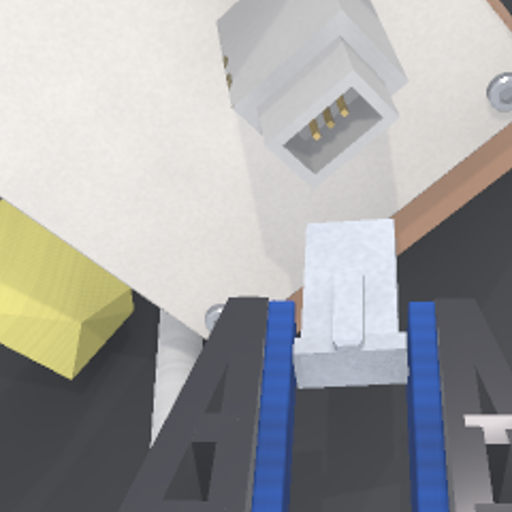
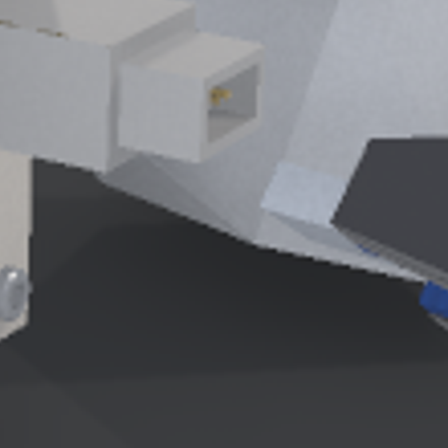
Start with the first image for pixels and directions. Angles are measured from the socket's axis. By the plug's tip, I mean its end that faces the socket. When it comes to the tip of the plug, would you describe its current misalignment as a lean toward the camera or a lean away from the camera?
Toward
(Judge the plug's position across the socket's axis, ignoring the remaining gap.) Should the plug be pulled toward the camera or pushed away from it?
pulled
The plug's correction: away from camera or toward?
Toward the camera.
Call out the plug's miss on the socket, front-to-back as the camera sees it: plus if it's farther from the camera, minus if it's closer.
+7.5 mm
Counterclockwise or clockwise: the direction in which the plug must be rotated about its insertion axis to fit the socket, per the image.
counterclockwise
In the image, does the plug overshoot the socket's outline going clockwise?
Yes.
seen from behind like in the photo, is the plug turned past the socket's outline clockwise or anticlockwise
clockwise
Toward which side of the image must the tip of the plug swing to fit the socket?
Left
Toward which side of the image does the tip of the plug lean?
Right
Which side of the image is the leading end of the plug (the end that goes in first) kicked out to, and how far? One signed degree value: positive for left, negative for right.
-12°
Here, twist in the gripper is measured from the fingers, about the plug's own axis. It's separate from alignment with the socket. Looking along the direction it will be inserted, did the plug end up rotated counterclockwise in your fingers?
Yes
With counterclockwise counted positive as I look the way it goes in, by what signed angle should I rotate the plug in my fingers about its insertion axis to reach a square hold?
-5°
